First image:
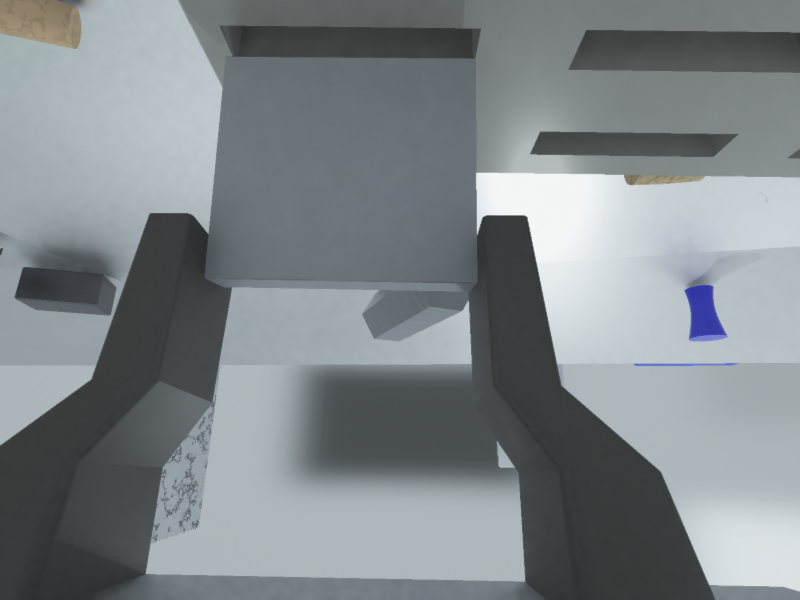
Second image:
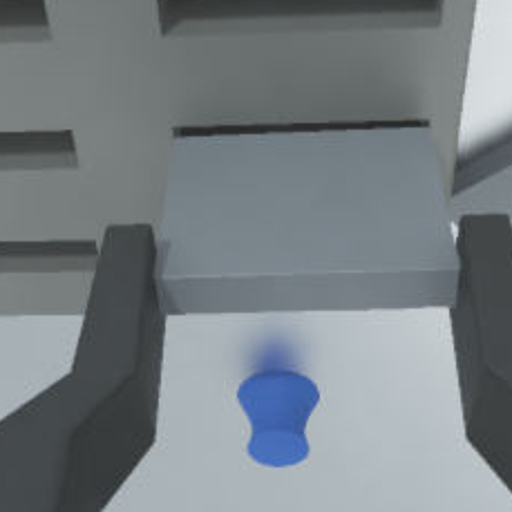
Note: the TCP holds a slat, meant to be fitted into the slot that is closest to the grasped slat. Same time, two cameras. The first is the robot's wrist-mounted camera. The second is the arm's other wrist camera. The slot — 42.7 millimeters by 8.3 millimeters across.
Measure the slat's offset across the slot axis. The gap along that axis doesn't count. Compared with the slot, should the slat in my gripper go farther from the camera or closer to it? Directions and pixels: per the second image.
It should go farther from the camera.
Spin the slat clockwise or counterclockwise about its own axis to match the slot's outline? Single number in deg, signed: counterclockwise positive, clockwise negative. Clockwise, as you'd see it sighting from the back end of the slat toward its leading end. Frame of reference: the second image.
-1
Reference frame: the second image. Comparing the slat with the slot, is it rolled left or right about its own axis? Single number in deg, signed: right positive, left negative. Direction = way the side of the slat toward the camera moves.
-1
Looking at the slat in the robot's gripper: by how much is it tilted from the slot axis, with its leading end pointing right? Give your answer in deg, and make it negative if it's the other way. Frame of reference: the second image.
0
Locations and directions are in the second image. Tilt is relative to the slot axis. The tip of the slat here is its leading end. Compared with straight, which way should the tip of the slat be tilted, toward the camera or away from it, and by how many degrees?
Toward the camera, 7°
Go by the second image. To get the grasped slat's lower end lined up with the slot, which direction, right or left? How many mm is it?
0.0 mm
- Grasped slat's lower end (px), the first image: (352, 70)
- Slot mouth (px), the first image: (352, 48)
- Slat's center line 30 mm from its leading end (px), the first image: (345, 238)
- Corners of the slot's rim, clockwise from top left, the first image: (219, 25), (481, 28), (473, 68), (236, 65)
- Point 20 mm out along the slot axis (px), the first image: (346, 148)
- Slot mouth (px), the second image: (300, 143)
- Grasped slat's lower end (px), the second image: (300, 150)
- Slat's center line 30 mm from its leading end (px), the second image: (304, 258)
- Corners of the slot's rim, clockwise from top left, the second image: (172, 127), (430, 119), (426, 159), (177, 166)
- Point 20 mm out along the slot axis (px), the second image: (302, 223)
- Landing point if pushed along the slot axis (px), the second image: (300, 136)
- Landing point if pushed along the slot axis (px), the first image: (353, 54)
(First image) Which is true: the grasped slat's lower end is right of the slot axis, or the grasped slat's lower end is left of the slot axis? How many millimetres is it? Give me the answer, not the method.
Right, 0.2 mm
